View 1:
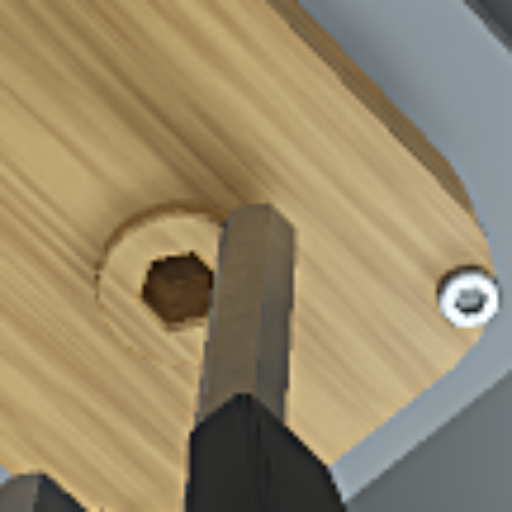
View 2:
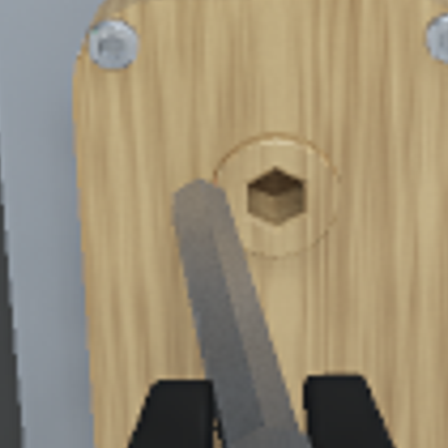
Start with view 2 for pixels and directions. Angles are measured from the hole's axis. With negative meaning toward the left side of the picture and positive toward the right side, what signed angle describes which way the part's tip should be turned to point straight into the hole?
+8.5°
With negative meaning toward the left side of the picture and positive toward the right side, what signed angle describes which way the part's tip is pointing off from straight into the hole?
-8.5°
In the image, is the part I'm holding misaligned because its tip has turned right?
No
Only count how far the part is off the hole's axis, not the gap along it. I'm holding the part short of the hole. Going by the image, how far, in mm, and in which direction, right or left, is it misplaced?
9.7 mm, left
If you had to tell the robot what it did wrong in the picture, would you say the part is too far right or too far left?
I'd say it's too far left.
